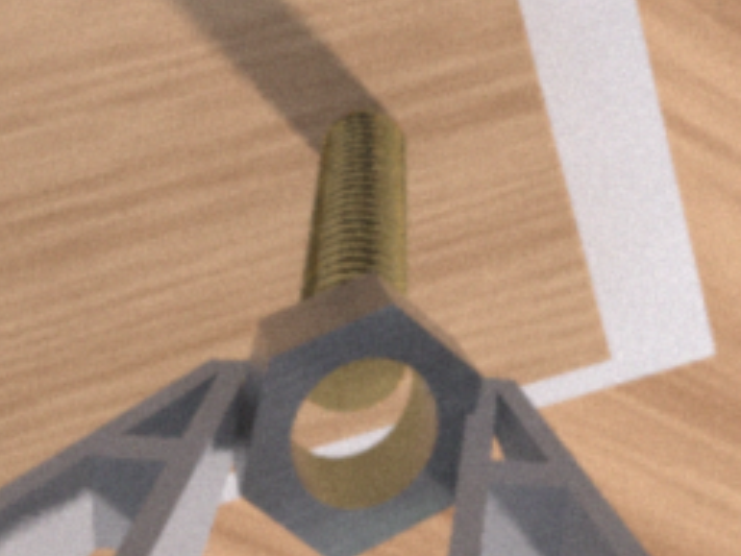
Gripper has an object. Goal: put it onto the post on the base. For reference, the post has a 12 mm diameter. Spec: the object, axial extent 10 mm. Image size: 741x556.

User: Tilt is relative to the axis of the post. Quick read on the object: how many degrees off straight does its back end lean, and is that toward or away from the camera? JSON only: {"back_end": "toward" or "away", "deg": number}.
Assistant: {"back_end": "toward", "deg": 18}

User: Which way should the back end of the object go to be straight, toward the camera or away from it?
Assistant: Away from the camera, by 18°.

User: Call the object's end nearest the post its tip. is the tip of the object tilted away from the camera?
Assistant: yes

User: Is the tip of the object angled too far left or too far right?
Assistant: Too far left

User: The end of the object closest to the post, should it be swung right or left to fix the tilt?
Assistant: It should be swung right.

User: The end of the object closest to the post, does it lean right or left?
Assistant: It leans left.

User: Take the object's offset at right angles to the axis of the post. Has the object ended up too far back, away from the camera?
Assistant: No

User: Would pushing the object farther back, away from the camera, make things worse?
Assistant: No

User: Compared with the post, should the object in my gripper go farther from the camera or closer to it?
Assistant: It should go farther from the camera.
